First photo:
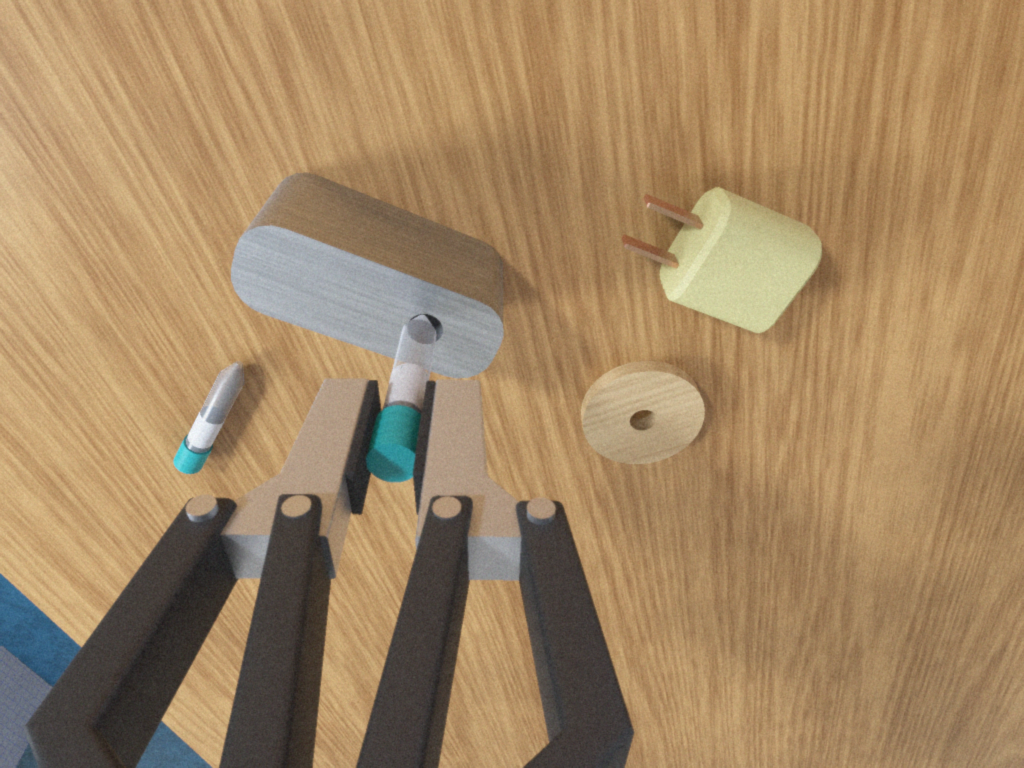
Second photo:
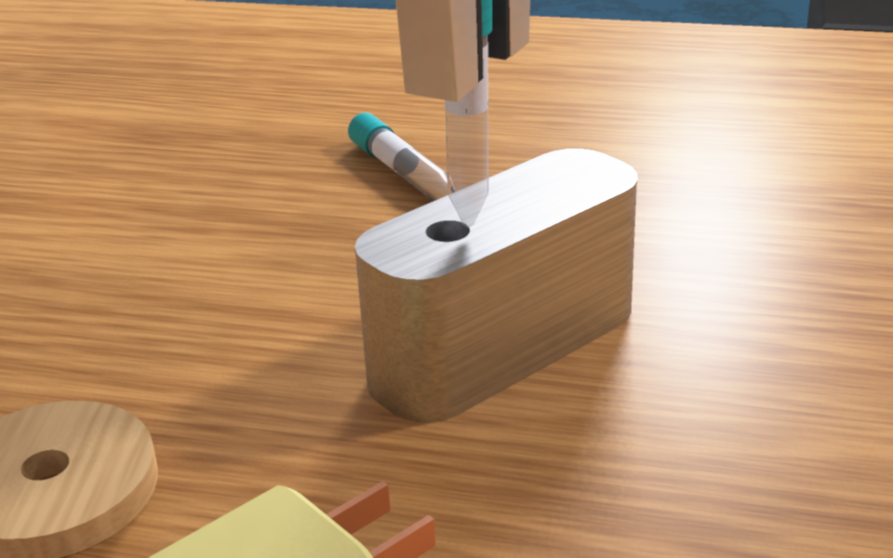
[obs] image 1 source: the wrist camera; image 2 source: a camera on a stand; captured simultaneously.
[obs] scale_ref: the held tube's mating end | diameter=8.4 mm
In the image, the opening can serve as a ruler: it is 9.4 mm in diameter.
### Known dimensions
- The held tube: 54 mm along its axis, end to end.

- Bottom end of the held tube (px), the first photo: [422, 318]
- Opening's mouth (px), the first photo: [425, 329]
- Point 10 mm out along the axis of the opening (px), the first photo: [421, 350]
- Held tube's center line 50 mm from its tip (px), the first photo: [395, 450]
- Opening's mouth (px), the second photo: [447, 231]
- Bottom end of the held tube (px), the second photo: [468, 224]
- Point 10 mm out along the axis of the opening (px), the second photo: [445, 188]
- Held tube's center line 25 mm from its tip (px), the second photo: [466, 113]
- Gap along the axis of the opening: 2.4 mm
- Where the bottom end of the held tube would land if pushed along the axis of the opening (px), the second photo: [468, 235]
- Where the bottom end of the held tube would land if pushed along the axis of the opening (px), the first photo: [423, 313]
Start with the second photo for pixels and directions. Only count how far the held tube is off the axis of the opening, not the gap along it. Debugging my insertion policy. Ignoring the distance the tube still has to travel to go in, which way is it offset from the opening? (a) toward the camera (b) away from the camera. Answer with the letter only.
a
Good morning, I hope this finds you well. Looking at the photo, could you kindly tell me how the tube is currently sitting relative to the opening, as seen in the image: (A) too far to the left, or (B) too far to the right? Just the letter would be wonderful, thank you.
B
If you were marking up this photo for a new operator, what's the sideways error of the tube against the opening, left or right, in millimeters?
Right, 4.4 mm
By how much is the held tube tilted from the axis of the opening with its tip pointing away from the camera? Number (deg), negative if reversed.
-0.1
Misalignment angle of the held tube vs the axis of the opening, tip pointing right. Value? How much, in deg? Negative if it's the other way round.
-0.9
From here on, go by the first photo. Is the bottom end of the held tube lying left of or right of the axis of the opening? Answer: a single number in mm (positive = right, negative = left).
-1.2
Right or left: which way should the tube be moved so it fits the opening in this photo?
right
